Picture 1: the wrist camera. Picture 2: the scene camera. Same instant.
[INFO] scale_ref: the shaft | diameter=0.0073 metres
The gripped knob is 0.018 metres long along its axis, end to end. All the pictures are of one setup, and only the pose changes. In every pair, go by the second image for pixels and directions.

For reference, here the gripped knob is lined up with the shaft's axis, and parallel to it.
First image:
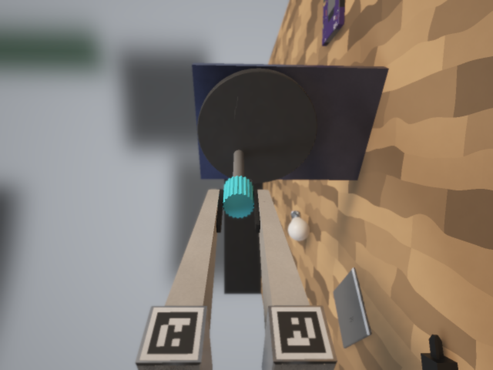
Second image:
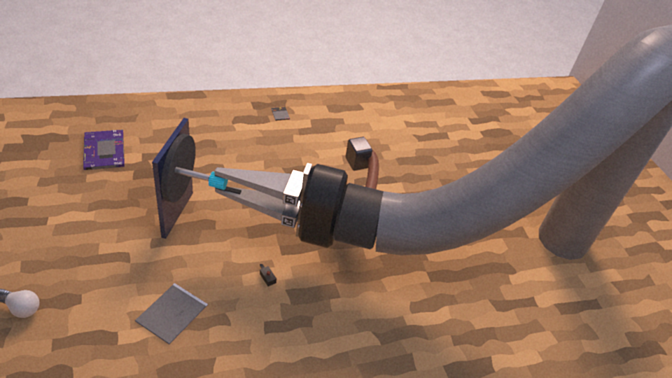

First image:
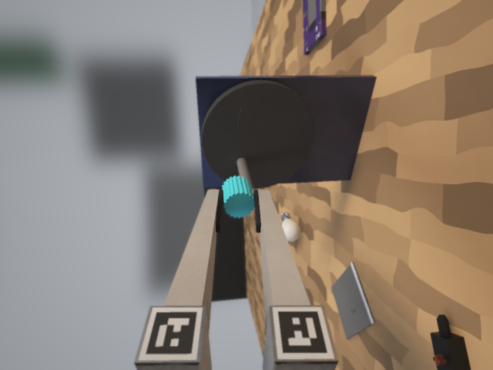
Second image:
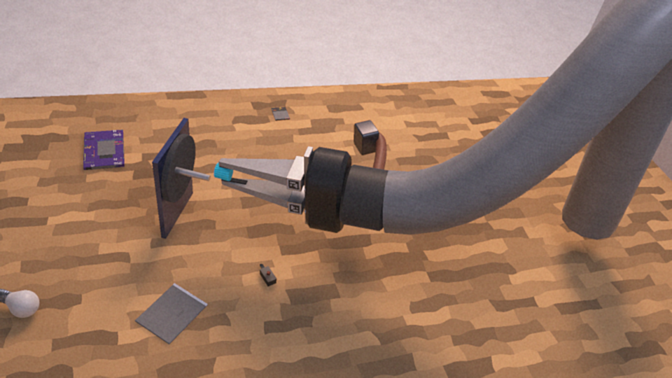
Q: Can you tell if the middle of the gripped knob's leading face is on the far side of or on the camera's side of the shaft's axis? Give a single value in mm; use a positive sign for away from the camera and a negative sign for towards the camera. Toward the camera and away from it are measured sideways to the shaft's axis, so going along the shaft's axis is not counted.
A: -0.6
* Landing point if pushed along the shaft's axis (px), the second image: [211, 168]
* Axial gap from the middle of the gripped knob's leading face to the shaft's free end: 5.7 mm

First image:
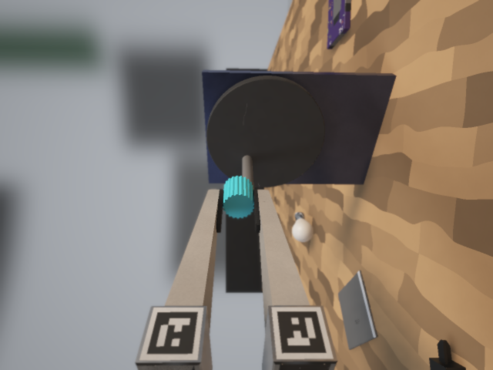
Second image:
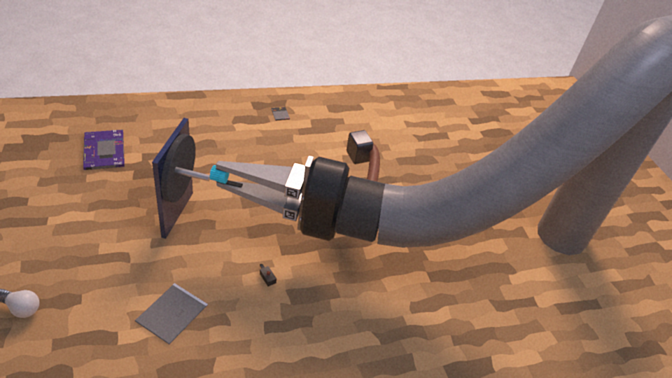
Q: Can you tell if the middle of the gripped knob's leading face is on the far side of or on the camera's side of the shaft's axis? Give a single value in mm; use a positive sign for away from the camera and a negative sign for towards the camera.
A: -1.1
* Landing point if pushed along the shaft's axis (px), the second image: [210, 171]
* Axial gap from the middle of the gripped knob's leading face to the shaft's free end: 1.9 mm

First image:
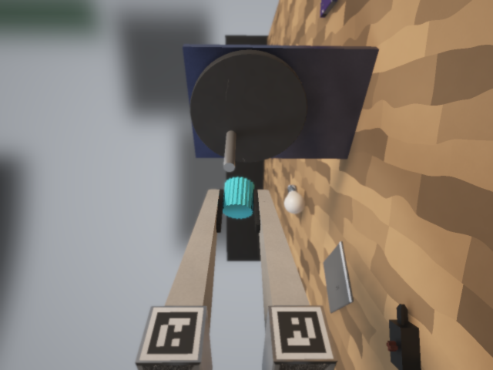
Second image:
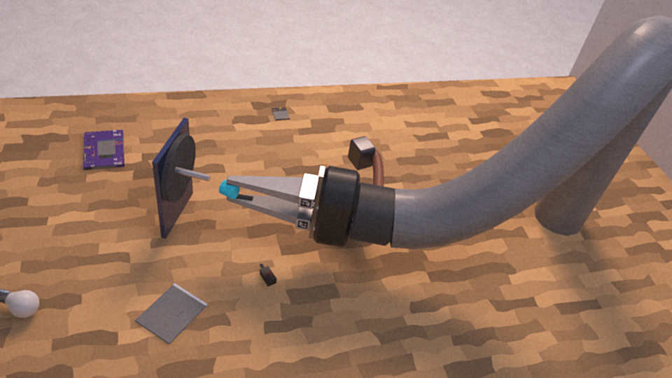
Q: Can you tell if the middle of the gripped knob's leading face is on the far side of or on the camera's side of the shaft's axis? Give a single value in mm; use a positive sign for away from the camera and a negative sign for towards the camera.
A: 4.4
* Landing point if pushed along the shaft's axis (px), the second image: [209, 183]
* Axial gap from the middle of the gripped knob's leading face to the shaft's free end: 17.1 mm

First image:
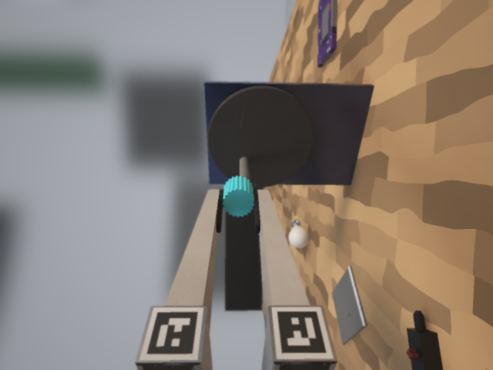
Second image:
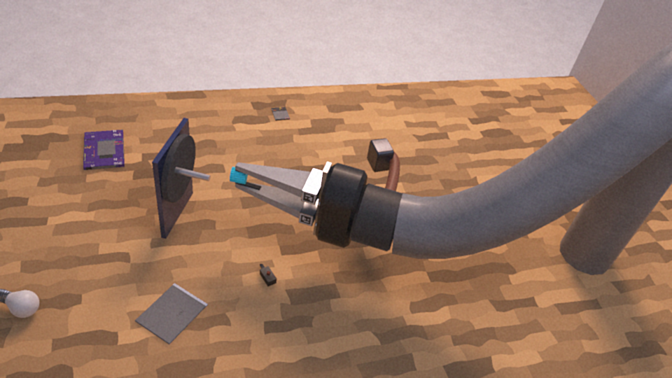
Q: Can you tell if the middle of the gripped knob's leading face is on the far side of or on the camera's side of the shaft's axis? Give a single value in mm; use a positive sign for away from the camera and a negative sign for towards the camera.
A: 5.0
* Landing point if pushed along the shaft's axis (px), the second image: [212, 169]
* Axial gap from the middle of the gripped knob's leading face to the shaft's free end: 22.7 mm

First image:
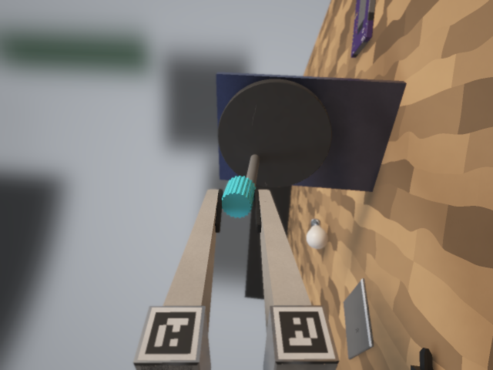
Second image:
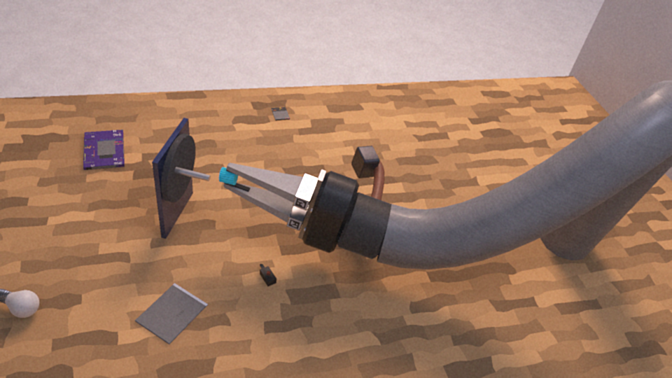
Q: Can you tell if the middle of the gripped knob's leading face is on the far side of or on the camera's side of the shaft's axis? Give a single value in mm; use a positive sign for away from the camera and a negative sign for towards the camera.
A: 2.3
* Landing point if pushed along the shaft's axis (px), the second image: [211, 172]
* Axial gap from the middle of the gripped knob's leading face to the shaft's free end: 12.0 mm
